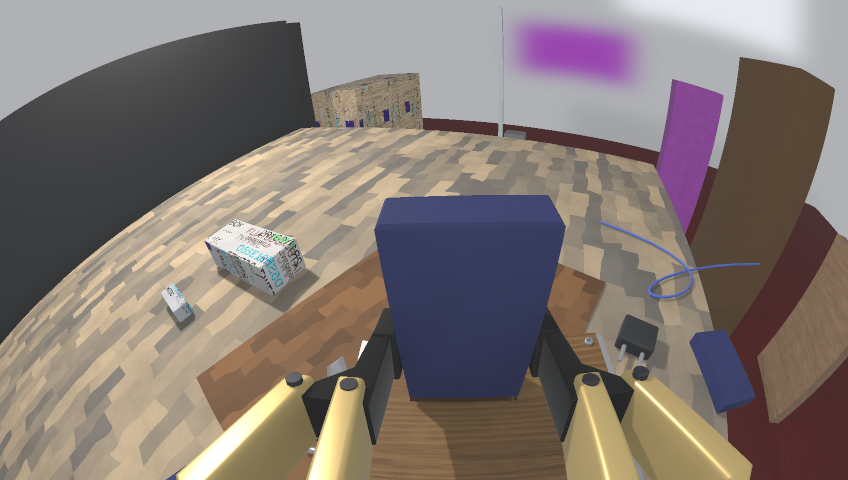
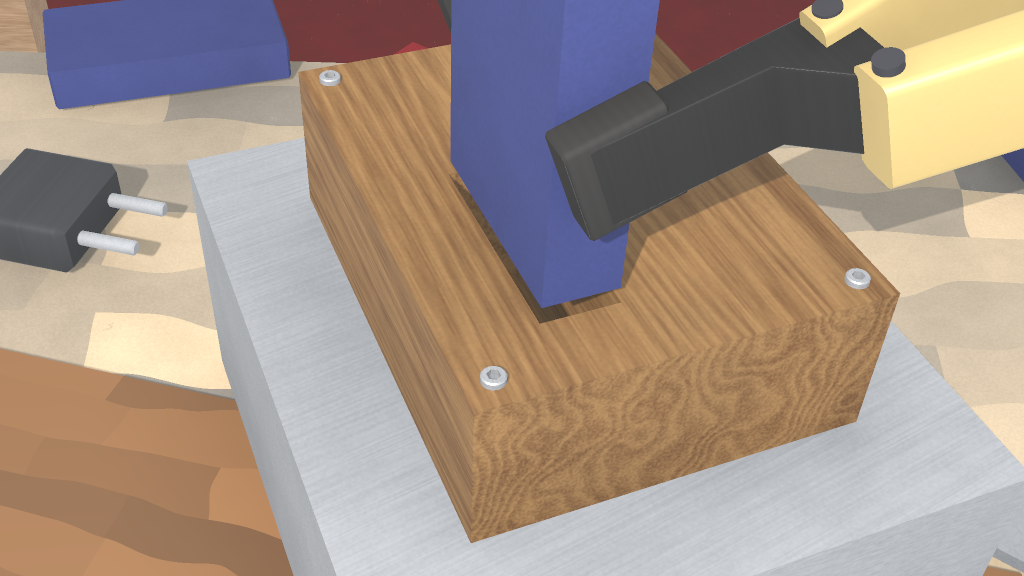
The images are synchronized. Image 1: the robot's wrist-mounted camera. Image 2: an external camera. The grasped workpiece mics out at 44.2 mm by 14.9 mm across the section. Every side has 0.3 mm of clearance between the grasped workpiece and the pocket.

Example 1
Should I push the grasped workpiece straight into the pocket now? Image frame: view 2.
Yes. It's lined up and straight, so slide it straight in.
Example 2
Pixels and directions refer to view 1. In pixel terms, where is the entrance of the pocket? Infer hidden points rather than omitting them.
[463, 386]
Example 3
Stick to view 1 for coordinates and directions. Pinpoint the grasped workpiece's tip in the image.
[463, 383]
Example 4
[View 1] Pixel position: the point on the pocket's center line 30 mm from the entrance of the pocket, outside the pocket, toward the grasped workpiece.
[466, 345]
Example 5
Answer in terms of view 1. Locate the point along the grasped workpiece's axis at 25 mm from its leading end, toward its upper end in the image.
[465, 350]
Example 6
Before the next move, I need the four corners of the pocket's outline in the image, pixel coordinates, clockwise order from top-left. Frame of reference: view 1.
[412, 370], [513, 369], [517, 400], [409, 401]
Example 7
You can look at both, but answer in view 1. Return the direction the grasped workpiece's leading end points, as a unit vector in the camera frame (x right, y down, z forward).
[0.07, 0.80, 0.59]
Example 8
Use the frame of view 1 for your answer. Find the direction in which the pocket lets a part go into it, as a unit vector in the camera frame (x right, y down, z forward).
[0.07, 0.80, 0.59]
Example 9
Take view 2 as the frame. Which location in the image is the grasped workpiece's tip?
[530, 224]
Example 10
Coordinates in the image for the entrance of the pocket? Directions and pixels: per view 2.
[530, 234]
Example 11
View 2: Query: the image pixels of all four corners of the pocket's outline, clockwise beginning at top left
[448, 174], [521, 158], [621, 302], [539, 323]
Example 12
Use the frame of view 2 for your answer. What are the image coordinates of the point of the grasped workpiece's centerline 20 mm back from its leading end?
[536, 134]
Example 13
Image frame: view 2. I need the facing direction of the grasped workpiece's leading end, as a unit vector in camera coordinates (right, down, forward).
[-0.04, 0.74, 0.68]
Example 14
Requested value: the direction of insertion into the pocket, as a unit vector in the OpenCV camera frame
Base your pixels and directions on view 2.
[-0.04, 0.74, 0.68]
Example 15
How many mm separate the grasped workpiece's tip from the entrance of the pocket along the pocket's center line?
2.4 mm
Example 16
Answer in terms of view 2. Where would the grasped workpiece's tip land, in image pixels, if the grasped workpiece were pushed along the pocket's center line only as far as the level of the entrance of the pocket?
[529, 234]
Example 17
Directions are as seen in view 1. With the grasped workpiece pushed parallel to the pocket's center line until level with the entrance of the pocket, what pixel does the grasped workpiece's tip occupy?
[463, 386]
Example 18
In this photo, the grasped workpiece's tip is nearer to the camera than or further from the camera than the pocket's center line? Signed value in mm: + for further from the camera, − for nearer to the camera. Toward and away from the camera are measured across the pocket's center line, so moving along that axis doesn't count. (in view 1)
0.0
